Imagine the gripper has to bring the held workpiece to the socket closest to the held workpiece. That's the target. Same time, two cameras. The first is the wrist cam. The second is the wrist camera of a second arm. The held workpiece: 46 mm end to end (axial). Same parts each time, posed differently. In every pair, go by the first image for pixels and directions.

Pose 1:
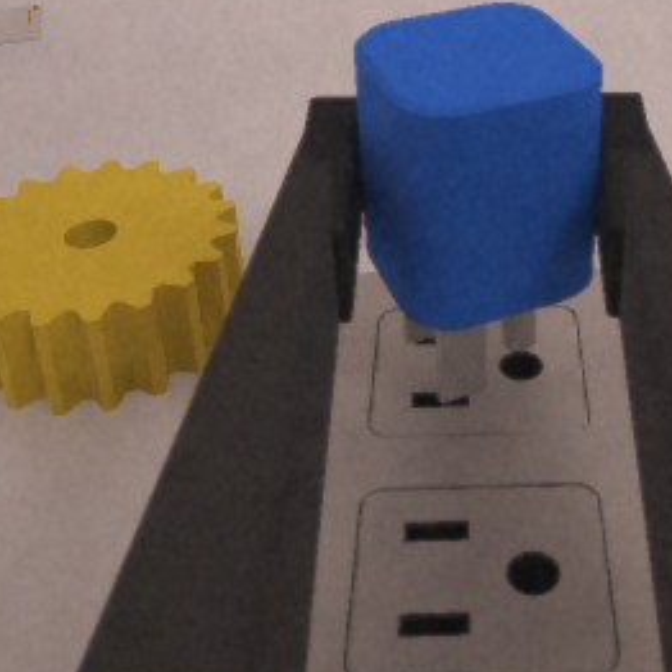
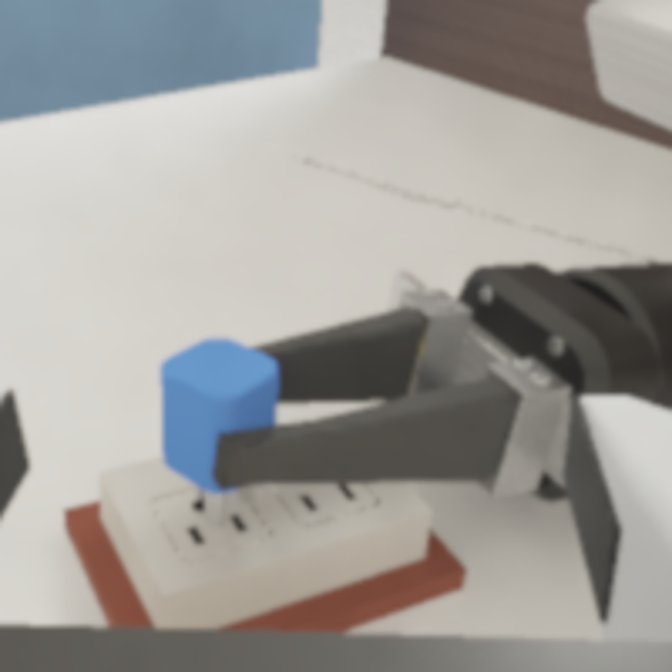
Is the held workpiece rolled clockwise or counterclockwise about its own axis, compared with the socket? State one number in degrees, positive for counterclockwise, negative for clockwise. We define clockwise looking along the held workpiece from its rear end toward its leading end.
23

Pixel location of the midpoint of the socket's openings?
(478, 366)

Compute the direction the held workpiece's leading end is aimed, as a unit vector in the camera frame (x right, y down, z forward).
[-0.01, 0.88, 0.47]

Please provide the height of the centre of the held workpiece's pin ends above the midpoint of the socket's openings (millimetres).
4.2

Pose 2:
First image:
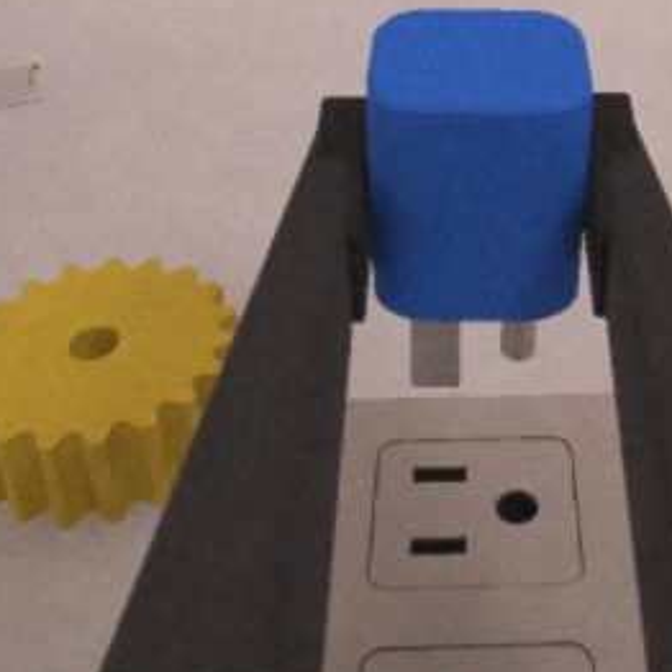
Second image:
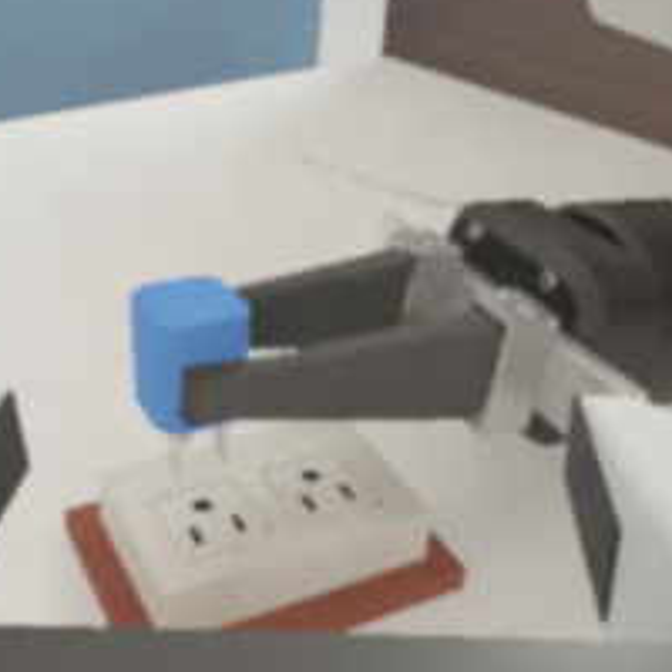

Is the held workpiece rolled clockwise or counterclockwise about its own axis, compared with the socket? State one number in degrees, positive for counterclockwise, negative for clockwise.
0

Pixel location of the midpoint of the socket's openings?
(475, 508)

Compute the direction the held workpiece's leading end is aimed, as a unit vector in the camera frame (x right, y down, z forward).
[-0.03, 0.87, 0.49]

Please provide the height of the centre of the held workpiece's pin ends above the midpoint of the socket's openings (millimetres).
24.0
